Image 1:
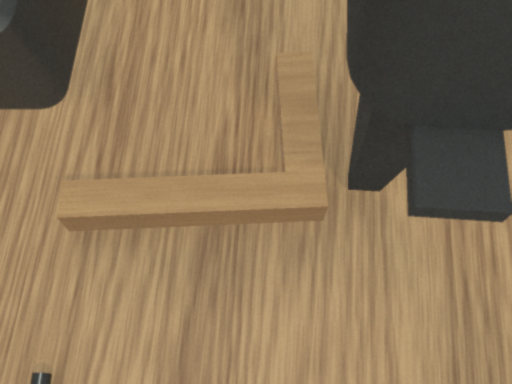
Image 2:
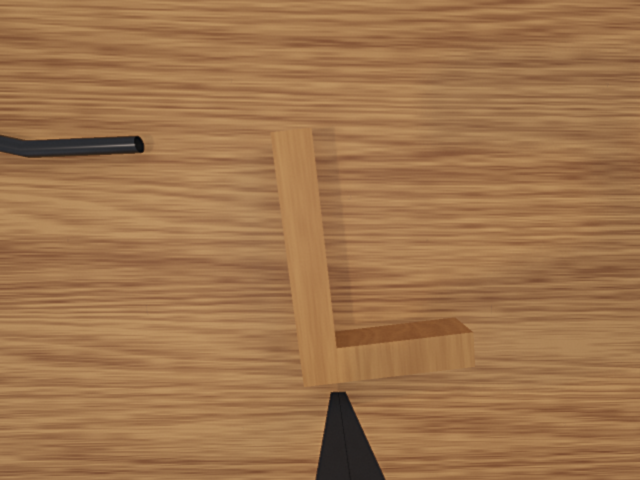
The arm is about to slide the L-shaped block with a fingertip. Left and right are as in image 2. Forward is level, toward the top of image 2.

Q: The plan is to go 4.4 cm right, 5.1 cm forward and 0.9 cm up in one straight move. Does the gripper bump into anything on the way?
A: Yes
